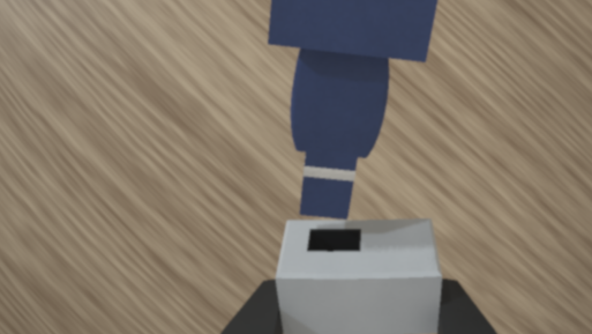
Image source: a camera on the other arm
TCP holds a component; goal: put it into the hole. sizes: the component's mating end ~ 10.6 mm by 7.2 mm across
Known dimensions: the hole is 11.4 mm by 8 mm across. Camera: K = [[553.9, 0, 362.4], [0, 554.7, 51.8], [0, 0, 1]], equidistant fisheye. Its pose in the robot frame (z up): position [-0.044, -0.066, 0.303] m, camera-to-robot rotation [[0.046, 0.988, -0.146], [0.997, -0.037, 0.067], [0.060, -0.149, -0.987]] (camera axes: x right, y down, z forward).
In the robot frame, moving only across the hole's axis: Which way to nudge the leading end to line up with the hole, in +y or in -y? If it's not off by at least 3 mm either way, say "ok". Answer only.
ok
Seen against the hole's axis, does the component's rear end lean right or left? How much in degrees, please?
8.6° right
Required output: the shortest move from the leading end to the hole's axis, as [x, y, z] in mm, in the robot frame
[0.5, 2.0, 1.0]
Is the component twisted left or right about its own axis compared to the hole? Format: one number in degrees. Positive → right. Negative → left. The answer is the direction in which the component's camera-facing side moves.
+2.4
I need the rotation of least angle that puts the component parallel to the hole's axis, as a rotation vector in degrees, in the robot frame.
[4, -5, 8]
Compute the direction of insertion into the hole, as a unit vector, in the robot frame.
[0.89, 0.00, -0.45]
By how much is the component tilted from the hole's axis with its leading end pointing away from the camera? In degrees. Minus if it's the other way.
+5.1
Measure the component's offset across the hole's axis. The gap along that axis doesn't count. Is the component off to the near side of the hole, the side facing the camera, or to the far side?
far
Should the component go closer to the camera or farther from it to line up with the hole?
Closer
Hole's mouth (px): [334, 239]
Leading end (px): [323, 207]
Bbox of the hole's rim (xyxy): [308, 229, 359, 250]
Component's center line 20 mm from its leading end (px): [333, 132]
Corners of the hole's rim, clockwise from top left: [311, 229], [359, 229], [359, 250], [308, 250]
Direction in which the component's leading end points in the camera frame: [-0.14, 0.91, 0.38]
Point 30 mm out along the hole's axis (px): [328, 123]
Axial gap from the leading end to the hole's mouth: 8.4 mm
